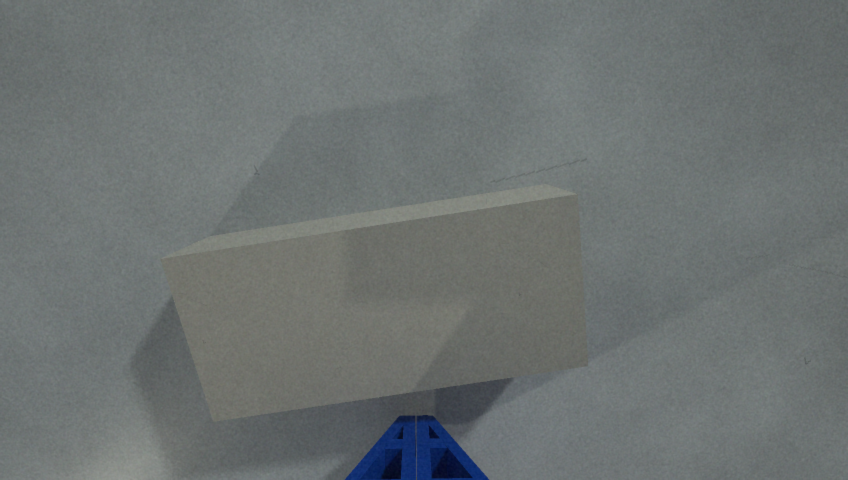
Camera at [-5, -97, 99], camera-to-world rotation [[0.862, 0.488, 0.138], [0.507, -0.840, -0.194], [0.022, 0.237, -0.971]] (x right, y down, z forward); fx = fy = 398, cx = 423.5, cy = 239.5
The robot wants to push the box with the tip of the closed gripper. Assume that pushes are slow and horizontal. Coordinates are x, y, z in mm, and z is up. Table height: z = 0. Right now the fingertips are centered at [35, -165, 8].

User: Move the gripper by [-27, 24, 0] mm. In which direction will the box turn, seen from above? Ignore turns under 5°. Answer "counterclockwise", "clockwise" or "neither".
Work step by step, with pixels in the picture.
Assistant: The push goes from [416, 443] to [370, 326].
In the picture, it goes mostly up.
The center of mass is at [387, 297]. Projected to the push's height, it's at [388, 293].
The push's line passes left of the center of mass.
Pushing up, left of the center of mass, turns it clockwise.
Answer: clockwise

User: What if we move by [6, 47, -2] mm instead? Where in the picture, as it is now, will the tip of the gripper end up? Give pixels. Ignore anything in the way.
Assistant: [530, 310]
